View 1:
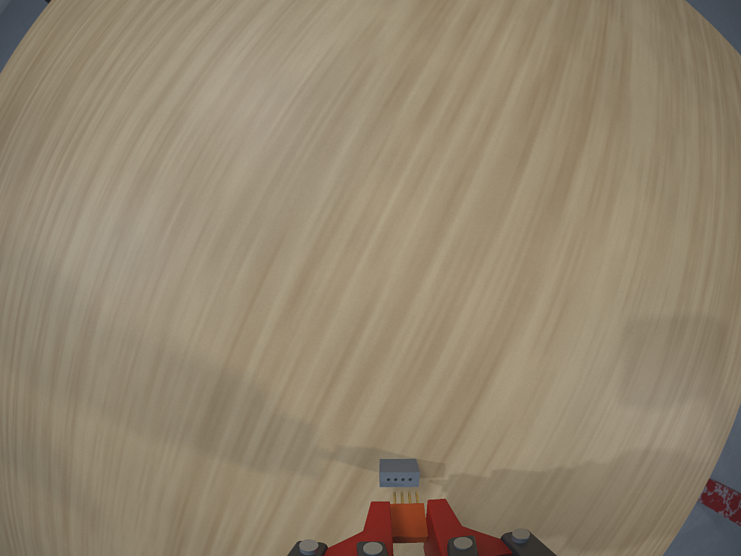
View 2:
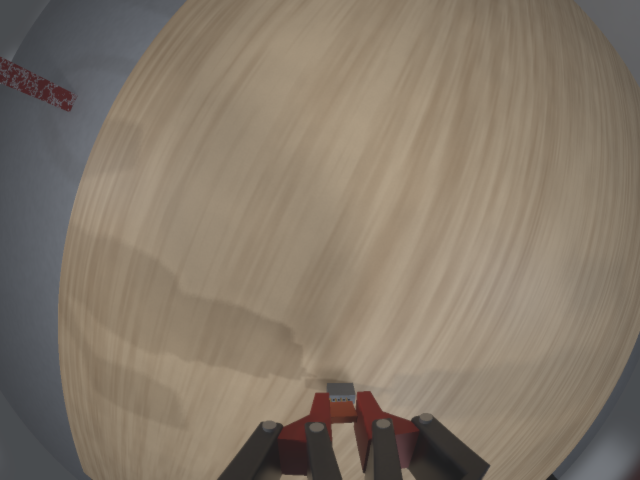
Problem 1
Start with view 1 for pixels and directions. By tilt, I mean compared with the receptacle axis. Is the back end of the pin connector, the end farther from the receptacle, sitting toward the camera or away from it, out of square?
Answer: Away from it
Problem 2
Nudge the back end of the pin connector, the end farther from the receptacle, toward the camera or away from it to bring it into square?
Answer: Toward the camera
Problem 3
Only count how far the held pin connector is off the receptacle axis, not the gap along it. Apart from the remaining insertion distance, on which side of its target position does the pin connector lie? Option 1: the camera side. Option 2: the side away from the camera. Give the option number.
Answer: 2
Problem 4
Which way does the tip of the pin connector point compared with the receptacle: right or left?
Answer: Right
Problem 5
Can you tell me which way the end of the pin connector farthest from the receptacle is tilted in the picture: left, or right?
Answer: Left
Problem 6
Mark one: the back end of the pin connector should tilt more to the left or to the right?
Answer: right
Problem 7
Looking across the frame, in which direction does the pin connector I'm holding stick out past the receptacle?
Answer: To the right.
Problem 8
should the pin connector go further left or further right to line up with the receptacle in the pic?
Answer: further left
